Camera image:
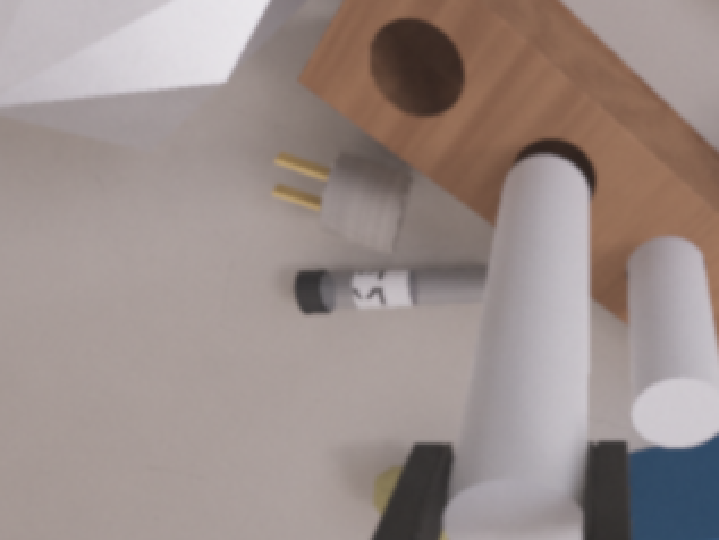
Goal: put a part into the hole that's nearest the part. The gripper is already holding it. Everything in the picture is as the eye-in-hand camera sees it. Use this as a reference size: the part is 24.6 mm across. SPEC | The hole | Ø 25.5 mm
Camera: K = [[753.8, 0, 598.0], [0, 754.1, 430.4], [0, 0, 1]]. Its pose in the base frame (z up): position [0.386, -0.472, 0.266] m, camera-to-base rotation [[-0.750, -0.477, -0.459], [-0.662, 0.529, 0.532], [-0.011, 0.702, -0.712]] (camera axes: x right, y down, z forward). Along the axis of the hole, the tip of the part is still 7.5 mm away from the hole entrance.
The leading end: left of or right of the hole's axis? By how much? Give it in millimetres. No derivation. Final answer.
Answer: Left, 2 mm

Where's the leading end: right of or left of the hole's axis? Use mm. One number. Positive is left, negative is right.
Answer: 2

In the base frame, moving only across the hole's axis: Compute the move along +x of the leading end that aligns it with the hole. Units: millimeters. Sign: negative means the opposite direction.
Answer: -1

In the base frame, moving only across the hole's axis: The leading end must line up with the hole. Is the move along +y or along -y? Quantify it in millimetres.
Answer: -y, 2 mm

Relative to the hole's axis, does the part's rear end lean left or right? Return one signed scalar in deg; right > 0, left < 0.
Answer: 1

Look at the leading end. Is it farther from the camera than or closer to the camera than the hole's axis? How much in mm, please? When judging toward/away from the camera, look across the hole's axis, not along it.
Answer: Farther, 1 mm

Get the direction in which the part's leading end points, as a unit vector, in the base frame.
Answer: [0.00, 0.02, -1.00]

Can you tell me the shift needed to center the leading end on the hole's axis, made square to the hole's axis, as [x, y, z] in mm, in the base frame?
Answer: [-0.8, -1.7, 0.0]

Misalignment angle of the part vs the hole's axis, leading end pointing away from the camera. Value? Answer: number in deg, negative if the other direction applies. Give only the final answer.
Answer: 1

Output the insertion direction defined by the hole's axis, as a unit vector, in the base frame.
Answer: [0.00, 0.00, -1.00]
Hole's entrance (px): [553, 180]
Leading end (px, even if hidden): [546, 195]
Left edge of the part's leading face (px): [507, 189]
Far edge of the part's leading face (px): [542, 229]
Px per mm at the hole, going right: 3.4
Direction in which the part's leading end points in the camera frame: [-0.01, -0.69, 0.72]
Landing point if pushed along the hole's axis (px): [547, 183]
